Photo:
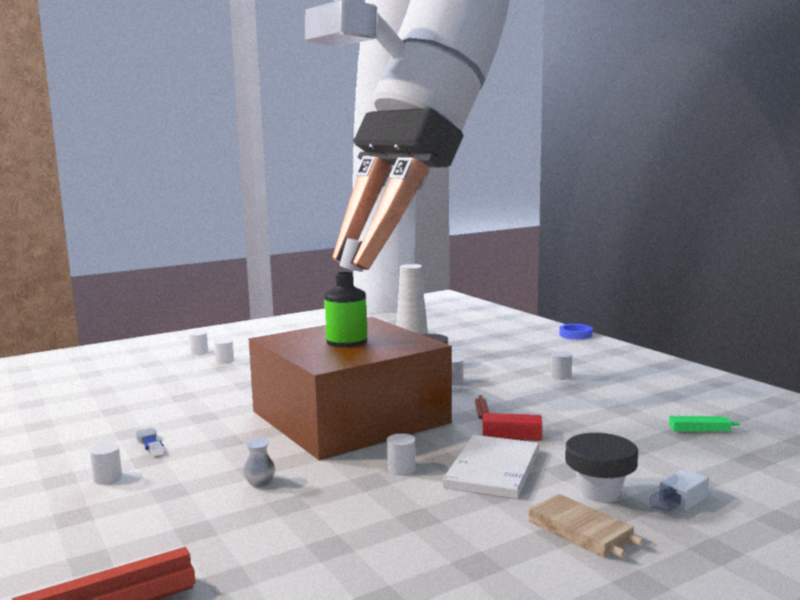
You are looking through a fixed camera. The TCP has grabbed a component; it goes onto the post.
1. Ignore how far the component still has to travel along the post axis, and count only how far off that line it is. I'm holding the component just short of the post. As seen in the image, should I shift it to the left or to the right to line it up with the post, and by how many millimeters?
To the left, 5.3 mm
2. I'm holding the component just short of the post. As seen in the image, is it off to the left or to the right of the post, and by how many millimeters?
To the right, 5.3 mm
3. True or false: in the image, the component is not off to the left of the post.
True
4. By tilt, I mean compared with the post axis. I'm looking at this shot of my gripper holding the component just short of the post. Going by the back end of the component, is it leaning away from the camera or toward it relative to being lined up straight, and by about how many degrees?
Away from the camera, 4°
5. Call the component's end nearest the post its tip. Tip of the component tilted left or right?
Left
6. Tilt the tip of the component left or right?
Right
